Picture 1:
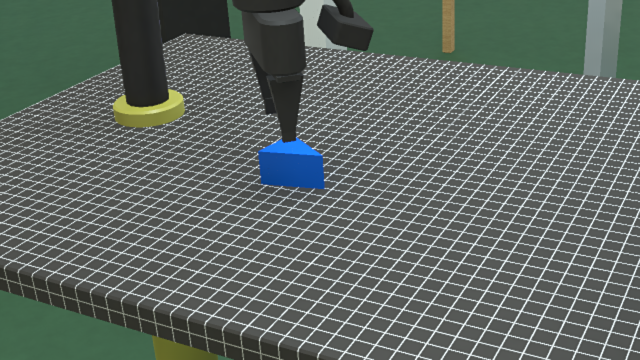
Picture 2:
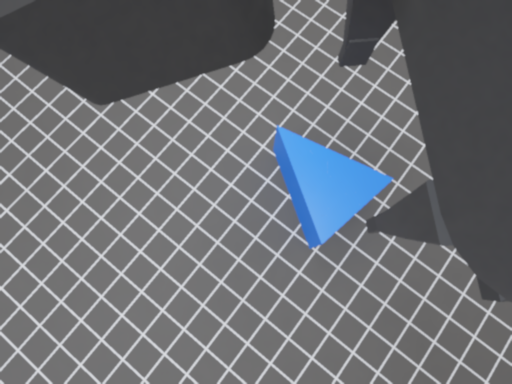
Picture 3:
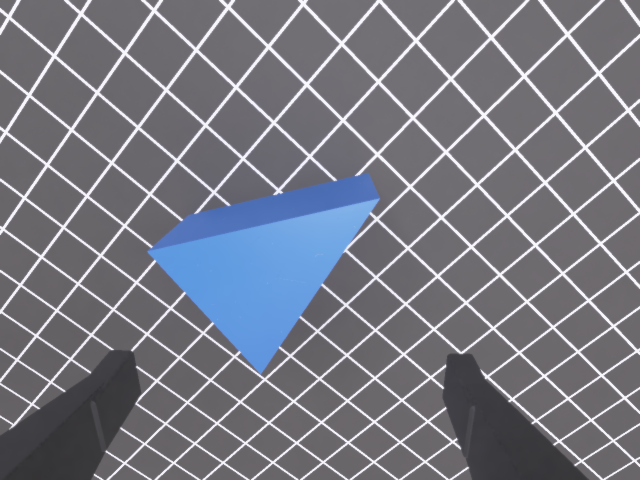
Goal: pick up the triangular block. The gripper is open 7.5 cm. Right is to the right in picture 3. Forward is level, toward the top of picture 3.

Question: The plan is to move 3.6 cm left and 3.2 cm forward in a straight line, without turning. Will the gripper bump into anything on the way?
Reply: No.
